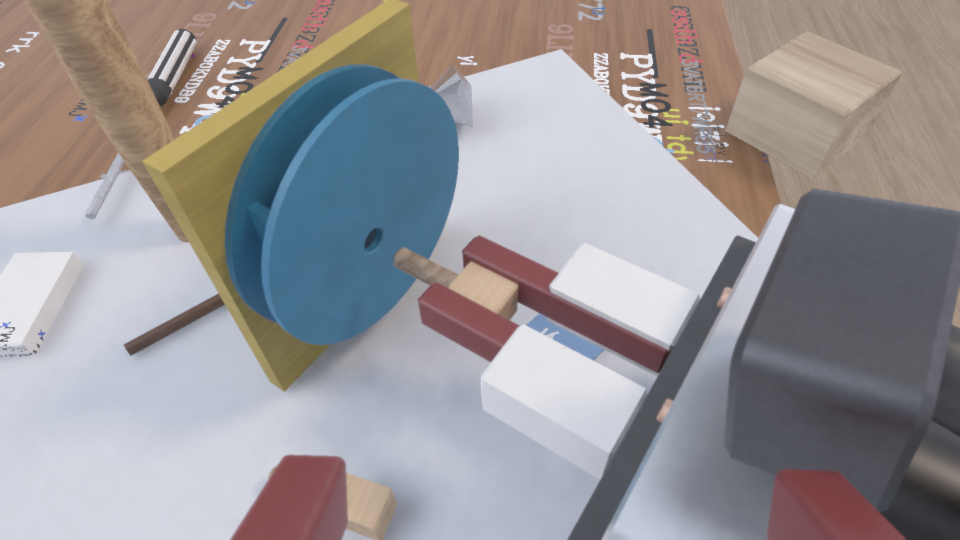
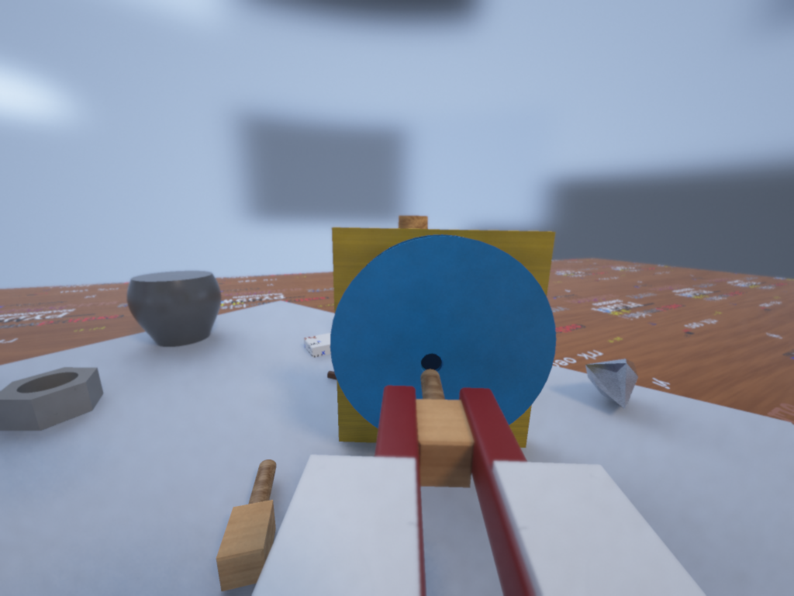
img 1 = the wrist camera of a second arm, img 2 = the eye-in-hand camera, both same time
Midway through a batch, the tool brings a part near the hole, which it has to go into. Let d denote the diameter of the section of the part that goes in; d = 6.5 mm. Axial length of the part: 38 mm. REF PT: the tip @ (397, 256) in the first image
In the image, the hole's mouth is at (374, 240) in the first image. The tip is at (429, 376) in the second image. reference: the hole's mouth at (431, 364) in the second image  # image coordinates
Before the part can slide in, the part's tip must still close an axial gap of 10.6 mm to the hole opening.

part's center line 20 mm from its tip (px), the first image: (453, 284)
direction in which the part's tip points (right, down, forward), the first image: [-0.84, -0.41, 0.36]
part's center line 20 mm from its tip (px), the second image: (436, 413)
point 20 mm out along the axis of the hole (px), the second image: (436, 393)
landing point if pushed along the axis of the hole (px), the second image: (427, 362)
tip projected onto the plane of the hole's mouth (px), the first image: (370, 242)

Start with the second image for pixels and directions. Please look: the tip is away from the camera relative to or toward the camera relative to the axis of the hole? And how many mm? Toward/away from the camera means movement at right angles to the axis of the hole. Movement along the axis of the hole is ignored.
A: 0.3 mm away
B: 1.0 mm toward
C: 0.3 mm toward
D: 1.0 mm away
B

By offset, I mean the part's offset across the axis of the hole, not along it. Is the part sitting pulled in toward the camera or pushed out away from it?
Pulled in toward the camera, 1.0 mm.

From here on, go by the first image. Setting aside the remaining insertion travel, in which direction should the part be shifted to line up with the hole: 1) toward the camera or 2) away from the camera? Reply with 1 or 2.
2

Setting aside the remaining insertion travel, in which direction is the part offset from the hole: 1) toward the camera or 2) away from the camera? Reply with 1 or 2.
1
